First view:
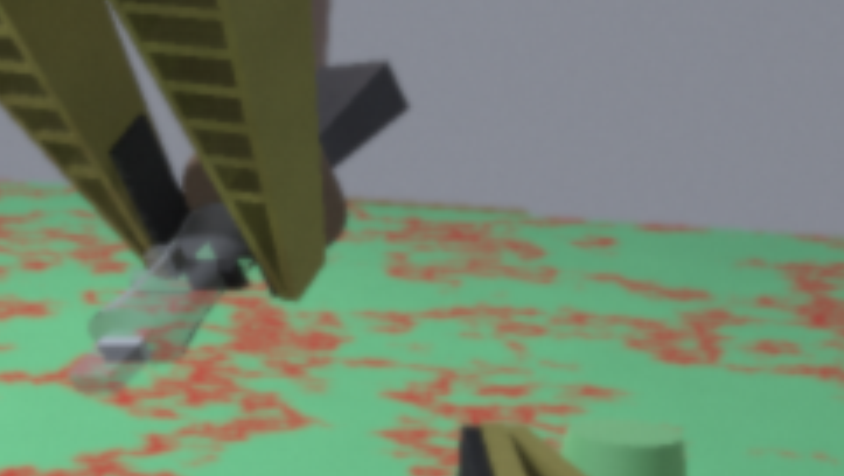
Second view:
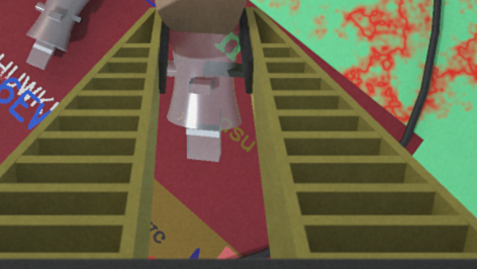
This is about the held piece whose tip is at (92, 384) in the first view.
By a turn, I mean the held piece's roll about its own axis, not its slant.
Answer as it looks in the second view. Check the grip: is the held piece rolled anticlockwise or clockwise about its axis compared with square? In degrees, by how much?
11° clockwise
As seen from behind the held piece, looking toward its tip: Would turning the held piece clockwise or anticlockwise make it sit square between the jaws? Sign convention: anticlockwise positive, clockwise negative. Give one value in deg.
11
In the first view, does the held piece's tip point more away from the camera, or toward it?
Toward
